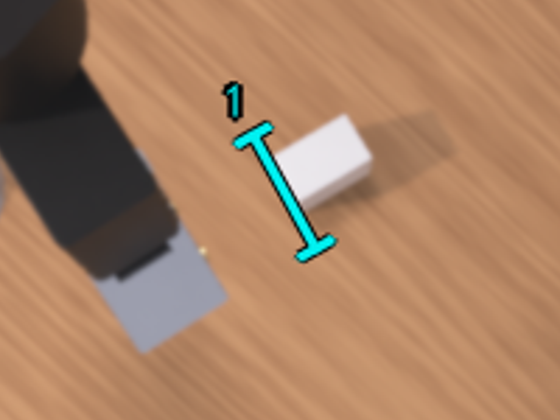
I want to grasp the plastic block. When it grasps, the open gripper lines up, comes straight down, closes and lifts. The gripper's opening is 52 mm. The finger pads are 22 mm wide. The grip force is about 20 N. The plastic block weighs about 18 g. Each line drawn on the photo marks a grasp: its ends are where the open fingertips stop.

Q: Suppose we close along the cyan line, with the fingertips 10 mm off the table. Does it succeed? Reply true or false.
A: true
